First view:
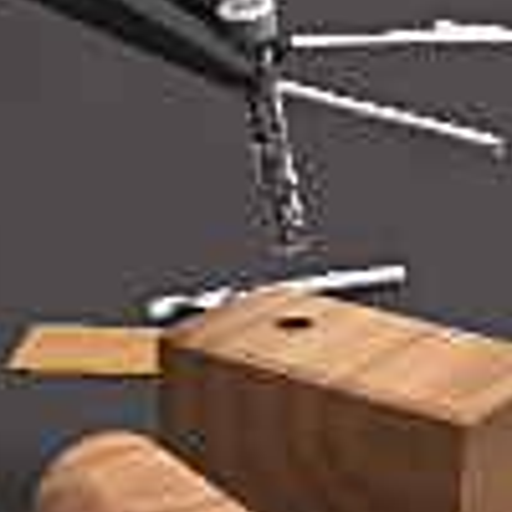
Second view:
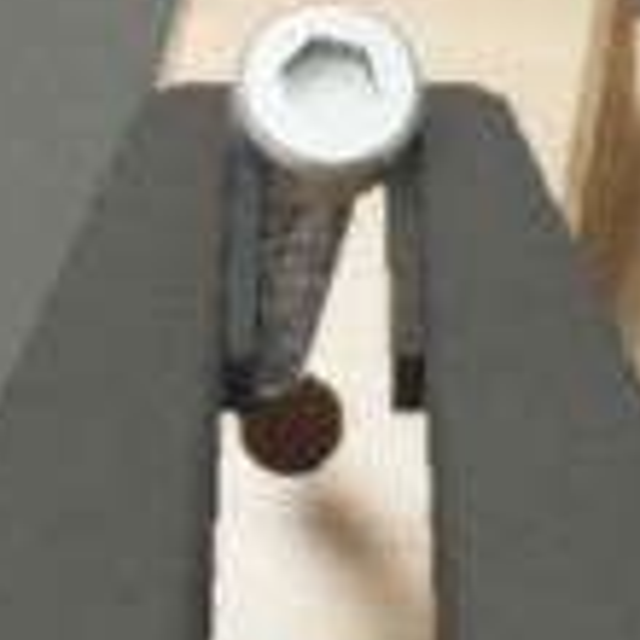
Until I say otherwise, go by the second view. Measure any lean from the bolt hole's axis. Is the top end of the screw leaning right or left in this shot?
Right.
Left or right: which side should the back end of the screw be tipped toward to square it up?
Left
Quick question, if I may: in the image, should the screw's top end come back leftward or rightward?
It should come back 10° leftward.
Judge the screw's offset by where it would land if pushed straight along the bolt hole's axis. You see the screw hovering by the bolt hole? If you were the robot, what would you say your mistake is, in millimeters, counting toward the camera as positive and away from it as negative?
+0.7 mm
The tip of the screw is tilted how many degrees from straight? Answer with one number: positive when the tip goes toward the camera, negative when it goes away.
-9°
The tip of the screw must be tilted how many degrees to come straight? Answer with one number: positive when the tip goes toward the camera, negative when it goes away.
+9°
